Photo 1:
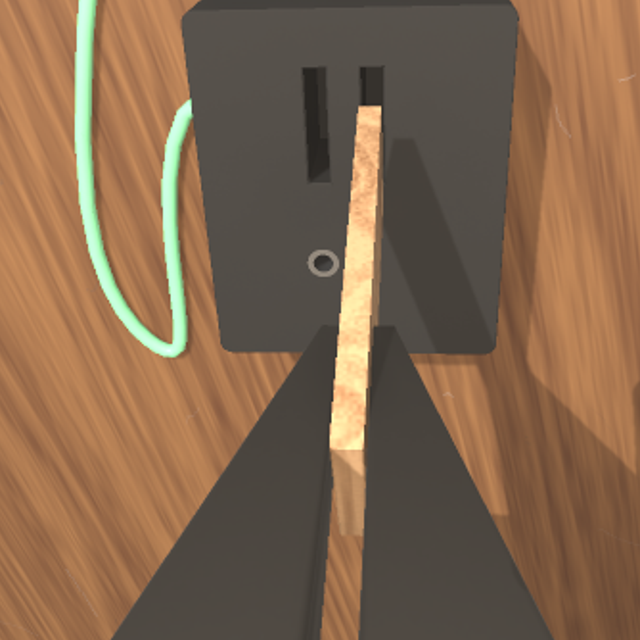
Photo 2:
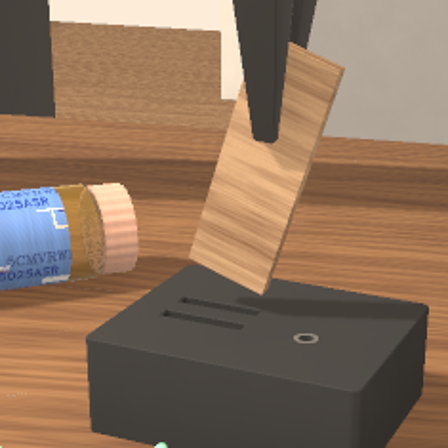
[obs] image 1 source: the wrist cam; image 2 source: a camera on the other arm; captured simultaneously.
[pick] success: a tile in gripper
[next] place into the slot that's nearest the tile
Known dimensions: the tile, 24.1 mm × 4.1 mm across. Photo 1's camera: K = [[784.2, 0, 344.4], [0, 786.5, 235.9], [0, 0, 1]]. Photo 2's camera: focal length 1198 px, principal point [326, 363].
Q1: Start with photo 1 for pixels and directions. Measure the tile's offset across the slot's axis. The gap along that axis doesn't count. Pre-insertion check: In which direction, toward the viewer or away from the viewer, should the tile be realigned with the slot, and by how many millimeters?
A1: Toward the viewer, 2.4 mm

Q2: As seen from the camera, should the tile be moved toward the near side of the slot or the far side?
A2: near

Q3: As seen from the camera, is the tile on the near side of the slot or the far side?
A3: far

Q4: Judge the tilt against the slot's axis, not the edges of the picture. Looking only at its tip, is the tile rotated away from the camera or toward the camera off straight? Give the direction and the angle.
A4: Toward the camera, 18.0°

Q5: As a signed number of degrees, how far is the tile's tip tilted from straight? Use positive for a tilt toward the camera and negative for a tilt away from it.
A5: +18.0°
